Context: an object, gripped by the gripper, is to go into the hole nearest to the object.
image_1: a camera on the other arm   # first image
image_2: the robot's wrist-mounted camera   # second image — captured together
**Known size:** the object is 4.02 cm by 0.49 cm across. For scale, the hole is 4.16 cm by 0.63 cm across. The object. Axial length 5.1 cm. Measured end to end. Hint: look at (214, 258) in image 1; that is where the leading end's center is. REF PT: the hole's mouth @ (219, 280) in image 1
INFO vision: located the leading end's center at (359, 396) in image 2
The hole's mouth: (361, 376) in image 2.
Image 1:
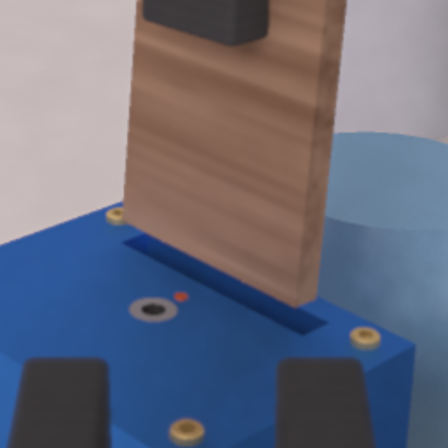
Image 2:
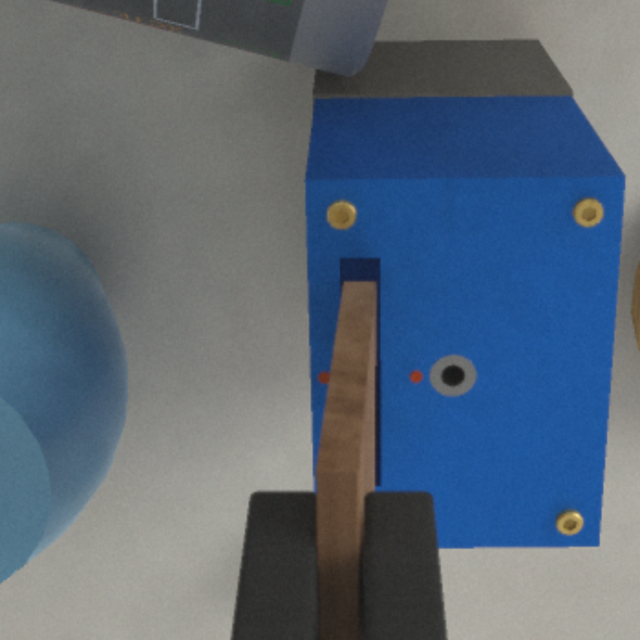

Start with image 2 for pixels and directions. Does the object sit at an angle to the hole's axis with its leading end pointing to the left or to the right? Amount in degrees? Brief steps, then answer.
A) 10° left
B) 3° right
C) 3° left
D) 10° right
Leading end at (359, 396)
50 mm back along its center line: (339, 608)
If it were straight, that would be at (361, 607)
The difference has a component of 22.2 px to the left
At about 8.39 px/mm, that's 22.2 / 8.39 = 2.6 mm
Its rear end leans asin(2.6 / 50) = 3° that way, so its leading end points to the right
Answer: B
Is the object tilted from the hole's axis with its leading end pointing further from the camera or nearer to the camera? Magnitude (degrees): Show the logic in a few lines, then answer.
Leading end at (359, 396)
50 mm back along its center line: (339, 608)
If it were straight, that would be at (361, 607)
The difference has a component of 1.2 px further from the camera
At about 6.87 px/mm, that's 1.2 / 6.87 = 0.2 mm
Its rear end leans asin(0.2 / 50) = 0° that way
Answer: 0°
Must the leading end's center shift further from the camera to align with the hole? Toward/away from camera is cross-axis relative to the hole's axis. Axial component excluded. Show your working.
Image 2: leading end at (359, 396), hole at (361, 376)
Image 1: leading end at (214, 258), hole at (219, 280)
Let g be the gap along the axis, d the offset away from image 2's camera, and s the offset to the right in image 2
s ≈ -0.3 mm
In image 2 it looks 3.1 mm out along the axis: 0.48 g + 0.88 d = 3.1
In image 1 it looks 3.5 mm out along the axis: 0.89 g + 0.32 d - 0.34 s = 3.5
Solving: g = 3.2 mm, d = 1.8 mm
Answer: No
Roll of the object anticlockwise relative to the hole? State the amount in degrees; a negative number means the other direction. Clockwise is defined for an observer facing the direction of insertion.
-1
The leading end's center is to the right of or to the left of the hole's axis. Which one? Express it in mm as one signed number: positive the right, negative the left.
-0.3
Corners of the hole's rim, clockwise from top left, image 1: (120, 242), (147, 232), (329, 322), (302, 336)
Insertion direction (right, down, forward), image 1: [-0.04, 0.96, 0.28]
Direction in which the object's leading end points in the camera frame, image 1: [-0.08, 0.97, 0.25]
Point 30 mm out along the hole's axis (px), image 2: (362, 482)
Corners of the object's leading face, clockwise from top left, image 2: (344, 280), (375, 281), (374, 503), (344, 502)
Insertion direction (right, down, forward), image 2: [0.00, -0.34, 0.94]
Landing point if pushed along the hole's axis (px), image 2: (359, 386)
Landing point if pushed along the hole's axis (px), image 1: (213, 276)
